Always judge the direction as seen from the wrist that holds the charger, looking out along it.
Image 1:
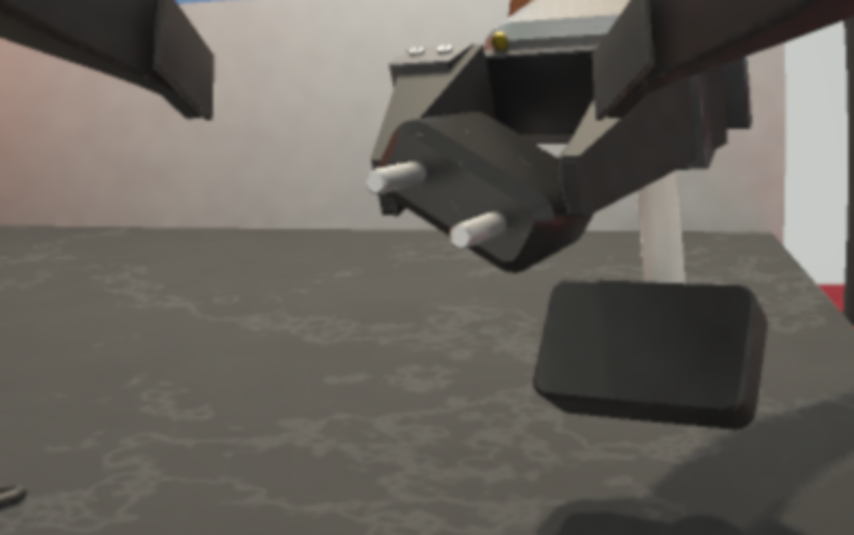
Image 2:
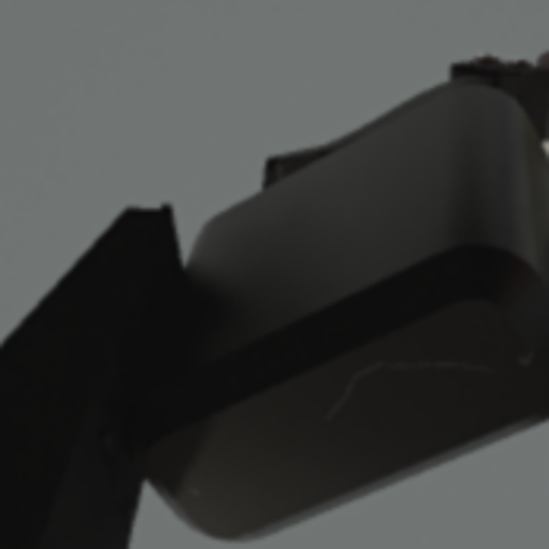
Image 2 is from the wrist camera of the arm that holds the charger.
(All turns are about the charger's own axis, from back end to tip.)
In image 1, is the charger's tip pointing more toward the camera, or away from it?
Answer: Toward

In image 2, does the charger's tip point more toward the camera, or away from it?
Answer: Away

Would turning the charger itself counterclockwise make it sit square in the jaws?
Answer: No
